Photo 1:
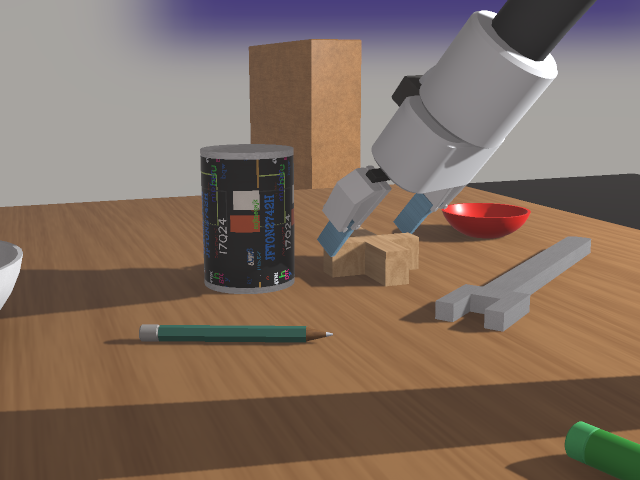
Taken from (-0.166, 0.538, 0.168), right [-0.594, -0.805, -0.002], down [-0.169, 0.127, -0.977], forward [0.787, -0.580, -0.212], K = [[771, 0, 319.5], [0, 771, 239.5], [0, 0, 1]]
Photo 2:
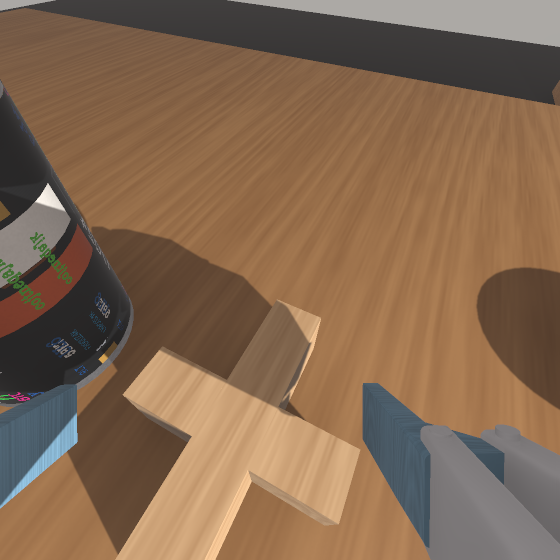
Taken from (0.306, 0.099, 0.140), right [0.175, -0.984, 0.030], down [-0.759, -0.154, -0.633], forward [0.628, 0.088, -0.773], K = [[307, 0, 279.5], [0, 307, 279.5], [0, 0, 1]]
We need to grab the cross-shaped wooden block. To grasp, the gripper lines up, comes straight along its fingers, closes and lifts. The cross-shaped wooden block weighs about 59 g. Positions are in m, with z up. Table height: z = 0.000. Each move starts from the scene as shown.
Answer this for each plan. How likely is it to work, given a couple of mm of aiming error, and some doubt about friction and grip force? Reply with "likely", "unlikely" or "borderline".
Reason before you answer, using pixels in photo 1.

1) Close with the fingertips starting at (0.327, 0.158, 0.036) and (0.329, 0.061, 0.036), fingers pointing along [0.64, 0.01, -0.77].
Open fingertips: (336, 236) and (420, 222)
Their height above the table: 0.036 m
Way in: clear.
Between the pads: nothing. They close 0.002 m short of it.
Answer: unlikely

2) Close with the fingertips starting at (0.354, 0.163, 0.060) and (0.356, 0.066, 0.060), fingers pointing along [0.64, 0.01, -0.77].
Open fingertips: (311, 205) and (396, 194)
Their height above the table: 0.060 m
Way in: clear.
Between the pads: nothing. They close 0.032 m short of it.
Answer: unlikely
